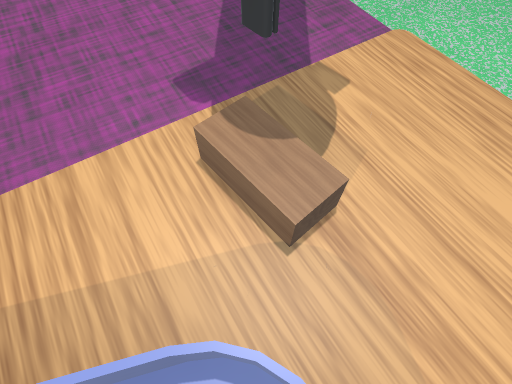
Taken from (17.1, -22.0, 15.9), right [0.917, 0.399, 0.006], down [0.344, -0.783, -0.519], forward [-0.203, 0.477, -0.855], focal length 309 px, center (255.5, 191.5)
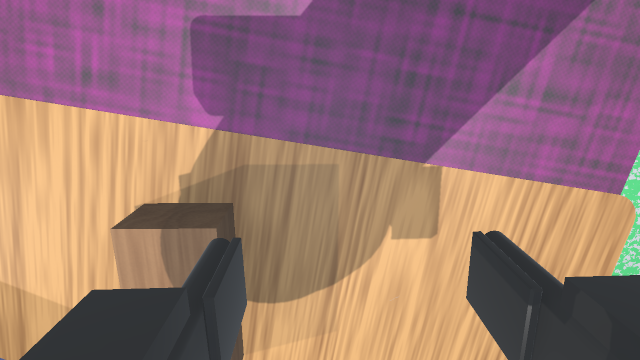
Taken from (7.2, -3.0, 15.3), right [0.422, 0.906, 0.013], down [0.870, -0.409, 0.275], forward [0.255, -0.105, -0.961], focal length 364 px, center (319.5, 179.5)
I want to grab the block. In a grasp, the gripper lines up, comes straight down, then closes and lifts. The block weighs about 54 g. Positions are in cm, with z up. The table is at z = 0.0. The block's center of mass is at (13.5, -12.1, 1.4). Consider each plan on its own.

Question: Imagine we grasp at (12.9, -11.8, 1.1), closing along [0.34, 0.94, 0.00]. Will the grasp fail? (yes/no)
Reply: no

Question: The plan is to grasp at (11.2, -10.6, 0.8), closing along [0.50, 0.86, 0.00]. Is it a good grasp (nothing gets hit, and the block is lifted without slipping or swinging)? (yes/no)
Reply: yes
